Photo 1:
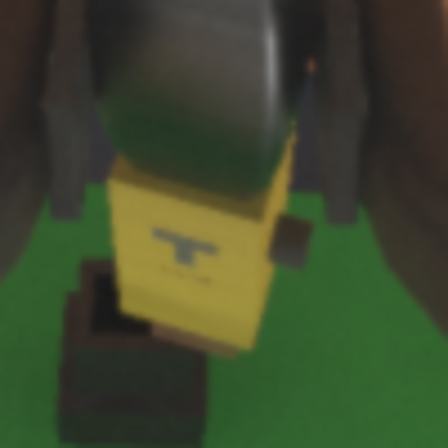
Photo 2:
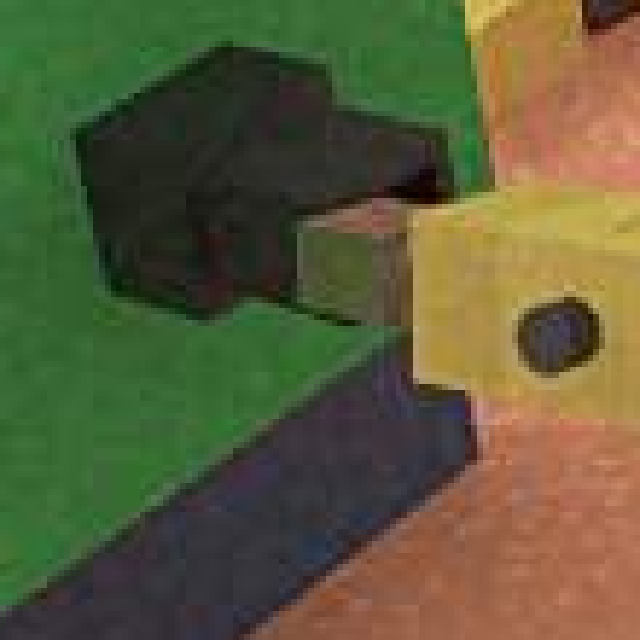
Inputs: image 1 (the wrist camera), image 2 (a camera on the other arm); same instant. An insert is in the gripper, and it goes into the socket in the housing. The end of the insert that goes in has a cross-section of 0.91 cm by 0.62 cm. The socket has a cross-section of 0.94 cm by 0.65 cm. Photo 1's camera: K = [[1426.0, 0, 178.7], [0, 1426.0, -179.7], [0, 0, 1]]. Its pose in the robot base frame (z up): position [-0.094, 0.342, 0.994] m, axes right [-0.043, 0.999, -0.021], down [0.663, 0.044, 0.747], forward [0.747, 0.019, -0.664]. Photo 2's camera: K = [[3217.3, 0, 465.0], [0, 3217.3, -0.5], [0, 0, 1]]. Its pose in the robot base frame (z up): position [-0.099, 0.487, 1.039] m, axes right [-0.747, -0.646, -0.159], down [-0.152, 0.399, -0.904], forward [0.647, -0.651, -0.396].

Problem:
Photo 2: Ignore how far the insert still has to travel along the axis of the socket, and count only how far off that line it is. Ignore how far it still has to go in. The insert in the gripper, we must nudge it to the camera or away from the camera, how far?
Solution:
Away from the camera, 6.7 mm.

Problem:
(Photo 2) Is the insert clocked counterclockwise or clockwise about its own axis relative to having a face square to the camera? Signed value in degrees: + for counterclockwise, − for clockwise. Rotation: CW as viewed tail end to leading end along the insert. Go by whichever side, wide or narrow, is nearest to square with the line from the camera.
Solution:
18.7

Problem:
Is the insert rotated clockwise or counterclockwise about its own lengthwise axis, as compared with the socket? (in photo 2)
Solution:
Clockwise

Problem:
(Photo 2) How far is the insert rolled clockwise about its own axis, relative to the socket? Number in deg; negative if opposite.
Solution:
16.0

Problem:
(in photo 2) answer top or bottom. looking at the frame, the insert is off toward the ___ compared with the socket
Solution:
bottom

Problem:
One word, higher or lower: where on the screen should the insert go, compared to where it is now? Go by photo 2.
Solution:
higher

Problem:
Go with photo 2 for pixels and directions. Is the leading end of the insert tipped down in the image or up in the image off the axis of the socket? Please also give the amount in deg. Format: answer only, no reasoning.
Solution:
3.5 degrees down

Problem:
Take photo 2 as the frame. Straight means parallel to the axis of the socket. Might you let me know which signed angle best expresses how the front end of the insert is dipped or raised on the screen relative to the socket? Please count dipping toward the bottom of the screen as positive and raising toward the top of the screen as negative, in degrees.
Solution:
+3.5°
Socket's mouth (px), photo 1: (137, 303)
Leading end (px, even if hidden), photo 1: (202, 320)
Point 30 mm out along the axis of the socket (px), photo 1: (144, 169)
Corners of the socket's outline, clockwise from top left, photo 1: (95, 273), (181, 276), (180, 335), (91, 332)
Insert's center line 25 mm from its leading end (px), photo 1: (203, 222)
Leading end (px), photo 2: (338, 251)
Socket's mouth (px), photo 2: (400, 228)
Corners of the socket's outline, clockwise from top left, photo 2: (349, 218), (435, 161), (449, 239), (365, 296)
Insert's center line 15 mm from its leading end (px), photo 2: (501, 283)
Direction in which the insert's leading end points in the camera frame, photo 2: [-0.77, -0.10, 0.63]
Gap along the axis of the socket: 0.6 mm
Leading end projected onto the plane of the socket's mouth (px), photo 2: (331, 249)
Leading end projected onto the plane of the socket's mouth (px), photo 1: (202, 323)

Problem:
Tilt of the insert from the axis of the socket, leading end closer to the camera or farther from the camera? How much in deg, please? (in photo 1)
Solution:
2.4 degrees farther

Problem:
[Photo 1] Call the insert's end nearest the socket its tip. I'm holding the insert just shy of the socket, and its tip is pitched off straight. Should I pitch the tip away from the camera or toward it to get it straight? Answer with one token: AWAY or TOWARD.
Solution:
TOWARD
